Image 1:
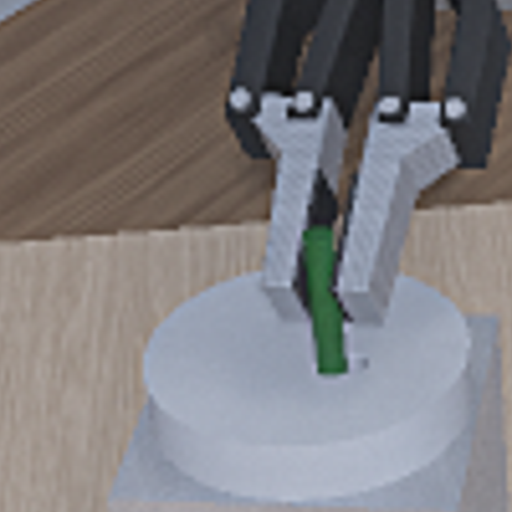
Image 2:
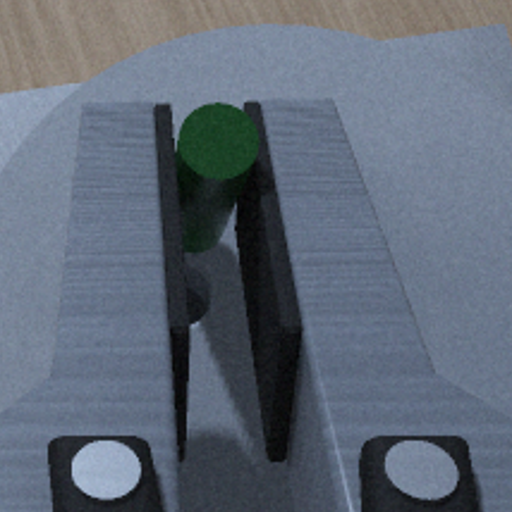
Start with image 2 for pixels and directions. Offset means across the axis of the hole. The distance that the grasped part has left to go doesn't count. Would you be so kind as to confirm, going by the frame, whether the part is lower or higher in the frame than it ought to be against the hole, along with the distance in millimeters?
Higher, 7.5 mm
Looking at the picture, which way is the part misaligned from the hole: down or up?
Up
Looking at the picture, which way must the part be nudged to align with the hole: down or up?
Down
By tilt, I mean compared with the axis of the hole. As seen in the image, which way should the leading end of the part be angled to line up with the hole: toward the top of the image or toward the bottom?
bottom
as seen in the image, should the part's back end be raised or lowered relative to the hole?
it should be raised.
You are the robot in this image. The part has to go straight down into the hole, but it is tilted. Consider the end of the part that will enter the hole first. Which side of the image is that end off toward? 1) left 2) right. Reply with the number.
1
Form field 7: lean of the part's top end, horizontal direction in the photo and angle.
Right, 2°
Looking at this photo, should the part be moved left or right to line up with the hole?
It should be moved left.
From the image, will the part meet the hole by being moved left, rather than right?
Yes
